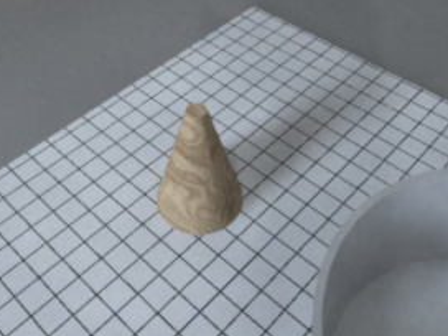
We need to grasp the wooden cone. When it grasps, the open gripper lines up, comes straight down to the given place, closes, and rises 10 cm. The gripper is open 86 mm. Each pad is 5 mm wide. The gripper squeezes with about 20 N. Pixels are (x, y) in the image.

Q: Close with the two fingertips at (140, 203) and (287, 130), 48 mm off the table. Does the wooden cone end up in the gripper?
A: No
